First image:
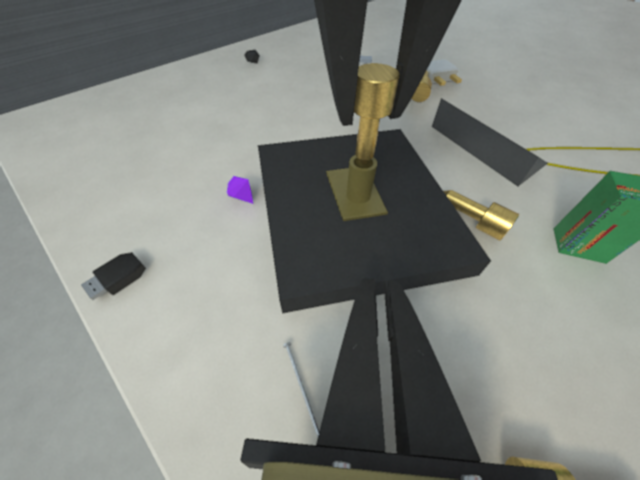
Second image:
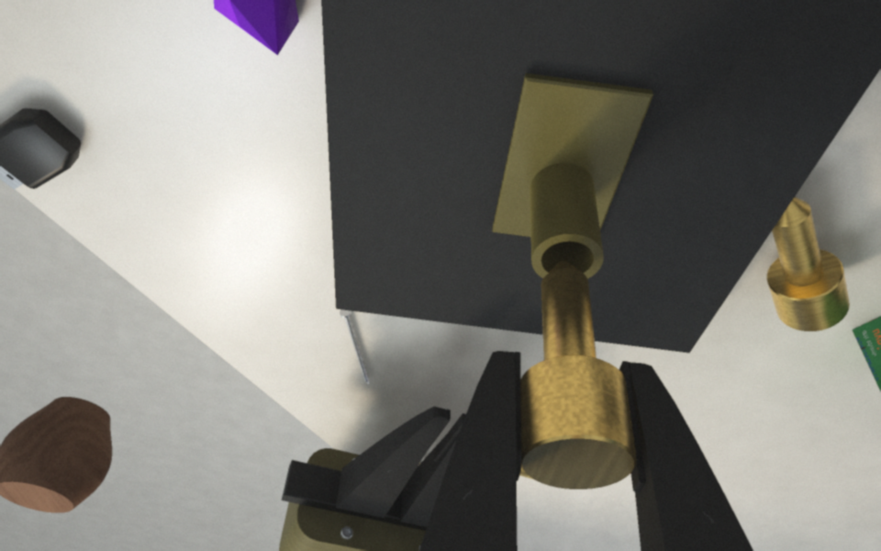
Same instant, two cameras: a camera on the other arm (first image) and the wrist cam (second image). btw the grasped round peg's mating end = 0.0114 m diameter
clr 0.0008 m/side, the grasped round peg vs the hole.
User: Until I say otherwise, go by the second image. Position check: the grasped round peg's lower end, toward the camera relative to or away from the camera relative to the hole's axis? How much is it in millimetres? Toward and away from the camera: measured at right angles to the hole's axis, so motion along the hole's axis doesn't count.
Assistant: away, 1.3 mm
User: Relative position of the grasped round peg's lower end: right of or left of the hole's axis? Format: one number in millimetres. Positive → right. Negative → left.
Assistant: -1.0
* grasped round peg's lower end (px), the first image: (363, 163)
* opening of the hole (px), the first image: (363, 162)
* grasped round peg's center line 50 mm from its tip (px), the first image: (375, 81)
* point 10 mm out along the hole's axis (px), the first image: (365, 148)
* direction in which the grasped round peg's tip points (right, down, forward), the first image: [-0.01, 0.61, 0.79]
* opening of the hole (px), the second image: (567, 260)
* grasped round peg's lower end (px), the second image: (563, 264)
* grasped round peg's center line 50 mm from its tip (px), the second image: (575, 444)
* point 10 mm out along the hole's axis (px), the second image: (569, 289)
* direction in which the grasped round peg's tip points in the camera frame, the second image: [0.08, -0.74, 0.67]
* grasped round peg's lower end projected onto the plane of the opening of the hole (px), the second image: (563, 263)
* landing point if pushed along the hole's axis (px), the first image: (363, 163)
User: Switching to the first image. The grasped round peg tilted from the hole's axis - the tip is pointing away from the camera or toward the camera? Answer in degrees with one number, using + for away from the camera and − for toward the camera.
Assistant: 0
